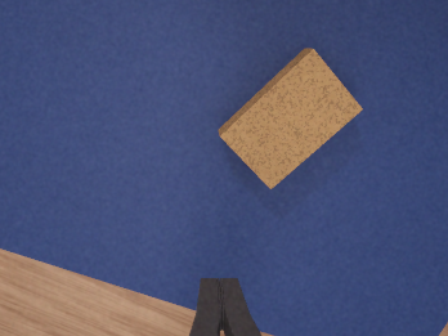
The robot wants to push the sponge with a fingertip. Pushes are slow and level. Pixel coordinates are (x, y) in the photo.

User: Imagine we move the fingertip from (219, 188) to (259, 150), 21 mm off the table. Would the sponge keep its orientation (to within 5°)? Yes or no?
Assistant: Yes
